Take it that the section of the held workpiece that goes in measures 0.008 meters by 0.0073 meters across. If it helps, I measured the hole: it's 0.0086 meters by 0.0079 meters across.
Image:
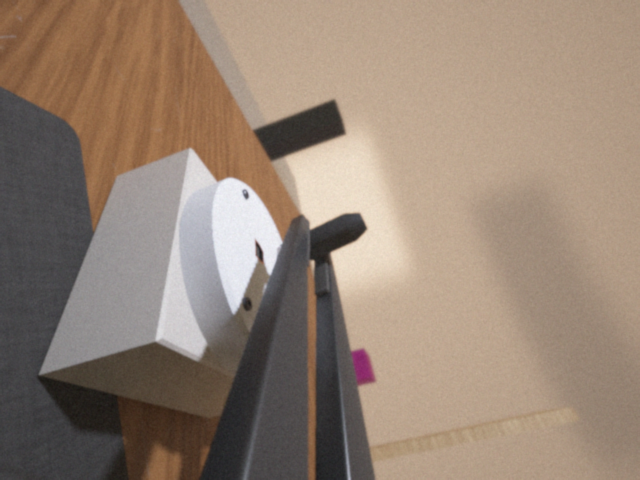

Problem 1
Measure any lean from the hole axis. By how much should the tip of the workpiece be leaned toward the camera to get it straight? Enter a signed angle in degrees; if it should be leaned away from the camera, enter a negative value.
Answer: 4°
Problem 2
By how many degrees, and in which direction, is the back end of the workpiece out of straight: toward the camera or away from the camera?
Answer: 4°, toward the camera
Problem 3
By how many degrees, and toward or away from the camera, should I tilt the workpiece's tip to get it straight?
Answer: 4 degrees, toward the camera.
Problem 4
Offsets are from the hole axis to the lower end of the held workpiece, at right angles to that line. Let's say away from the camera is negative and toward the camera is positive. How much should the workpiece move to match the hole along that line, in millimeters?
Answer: -2.8 mm
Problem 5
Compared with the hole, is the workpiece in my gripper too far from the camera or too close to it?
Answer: It's too close to the camera.
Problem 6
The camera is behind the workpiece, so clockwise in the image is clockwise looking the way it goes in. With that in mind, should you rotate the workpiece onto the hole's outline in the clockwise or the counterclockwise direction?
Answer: Rotate it in the counterclockwise direction.
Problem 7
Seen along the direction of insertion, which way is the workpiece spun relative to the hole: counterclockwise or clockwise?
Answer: It's spun clockwise.
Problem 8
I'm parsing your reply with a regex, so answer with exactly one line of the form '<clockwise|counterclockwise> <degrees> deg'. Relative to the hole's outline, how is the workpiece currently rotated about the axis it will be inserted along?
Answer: clockwise 16 deg
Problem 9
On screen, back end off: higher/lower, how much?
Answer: Higher, 7°
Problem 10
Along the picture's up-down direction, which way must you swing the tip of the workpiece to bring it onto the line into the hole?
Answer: Upward
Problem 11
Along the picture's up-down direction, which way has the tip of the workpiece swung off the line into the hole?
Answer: Downward
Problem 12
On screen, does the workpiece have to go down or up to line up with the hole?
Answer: Up
